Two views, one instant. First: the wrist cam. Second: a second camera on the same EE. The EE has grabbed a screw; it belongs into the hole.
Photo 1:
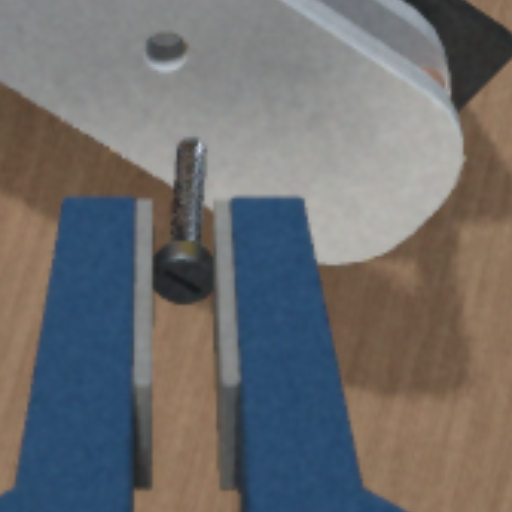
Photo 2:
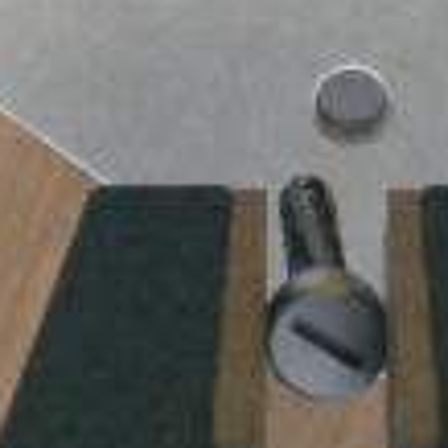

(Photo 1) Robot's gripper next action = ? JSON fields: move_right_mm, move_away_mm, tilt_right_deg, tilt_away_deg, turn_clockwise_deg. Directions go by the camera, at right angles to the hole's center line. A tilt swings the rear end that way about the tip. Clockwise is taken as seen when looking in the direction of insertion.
{"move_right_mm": -2.6, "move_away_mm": 0.5, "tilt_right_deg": 3, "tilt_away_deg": 2, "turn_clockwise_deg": 0}
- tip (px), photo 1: (191, 148)
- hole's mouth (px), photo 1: (165, 51)
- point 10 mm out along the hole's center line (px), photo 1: (165, 103)
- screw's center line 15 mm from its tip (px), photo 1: (185, 235)
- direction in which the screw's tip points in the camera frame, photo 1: [0.05, -0.54, 0.84]
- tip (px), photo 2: (306, 200)
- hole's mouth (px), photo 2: (351, 105)
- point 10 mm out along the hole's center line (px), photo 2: (353, 147)
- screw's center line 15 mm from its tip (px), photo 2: (320, 292)
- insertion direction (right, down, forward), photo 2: [0.00, -0.26, 0.97]
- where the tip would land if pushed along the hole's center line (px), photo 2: (308, 114)
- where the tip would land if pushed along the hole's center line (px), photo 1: (189, 47)
